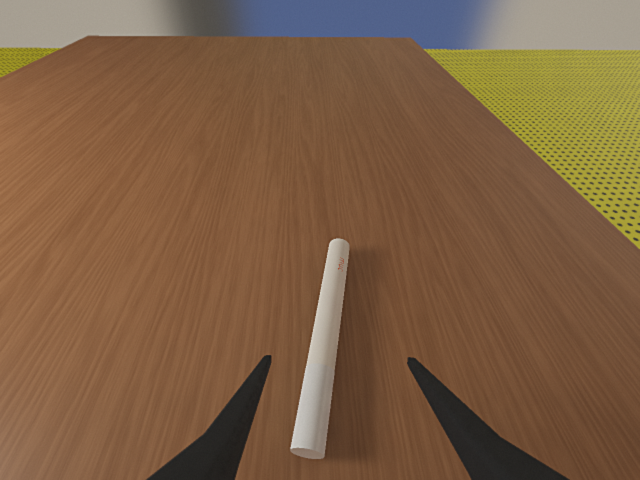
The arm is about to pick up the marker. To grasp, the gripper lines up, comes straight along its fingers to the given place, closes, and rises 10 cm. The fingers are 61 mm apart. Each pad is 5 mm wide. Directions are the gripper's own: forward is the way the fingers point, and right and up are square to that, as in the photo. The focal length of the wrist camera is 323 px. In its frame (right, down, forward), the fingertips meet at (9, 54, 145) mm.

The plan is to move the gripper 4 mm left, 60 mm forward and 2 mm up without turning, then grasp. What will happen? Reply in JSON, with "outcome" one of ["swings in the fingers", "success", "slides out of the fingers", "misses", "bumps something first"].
{"outcome": "success"}

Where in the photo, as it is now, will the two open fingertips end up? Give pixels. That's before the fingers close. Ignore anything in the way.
(279, 315) and (375, 316)

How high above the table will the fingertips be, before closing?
8 mm

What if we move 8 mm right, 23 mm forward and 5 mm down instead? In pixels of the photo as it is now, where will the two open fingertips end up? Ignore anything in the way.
(292, 348) and (409, 350)

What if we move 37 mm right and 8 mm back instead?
(355, 368) and (498, 370)

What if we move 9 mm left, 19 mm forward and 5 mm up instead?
(258, 332) and (378, 334)

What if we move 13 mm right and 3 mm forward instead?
(300, 356) and (433, 358)
